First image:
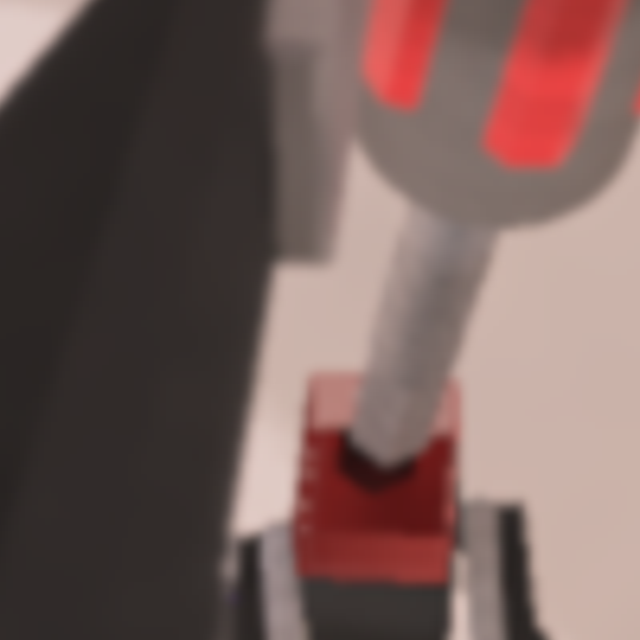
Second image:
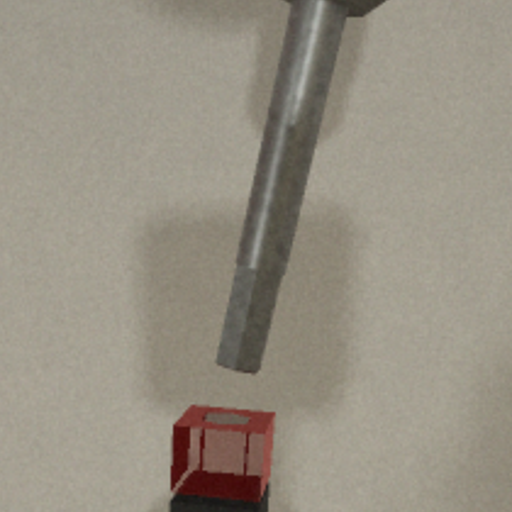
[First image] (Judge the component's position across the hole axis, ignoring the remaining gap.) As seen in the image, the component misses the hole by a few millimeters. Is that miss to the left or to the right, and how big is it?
To the right, 0.9 mm

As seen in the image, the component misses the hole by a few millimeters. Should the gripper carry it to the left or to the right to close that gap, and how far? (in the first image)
To the left, 0.9 mm

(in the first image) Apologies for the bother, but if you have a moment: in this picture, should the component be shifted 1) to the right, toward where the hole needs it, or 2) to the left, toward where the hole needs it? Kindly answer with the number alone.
2

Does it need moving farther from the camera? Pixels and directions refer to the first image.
Yes.

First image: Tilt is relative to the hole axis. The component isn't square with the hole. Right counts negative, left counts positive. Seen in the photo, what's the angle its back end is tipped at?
-9°

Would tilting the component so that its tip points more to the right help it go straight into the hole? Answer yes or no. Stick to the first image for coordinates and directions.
yes

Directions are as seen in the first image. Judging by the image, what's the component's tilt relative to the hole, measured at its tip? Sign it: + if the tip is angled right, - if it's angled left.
-9°
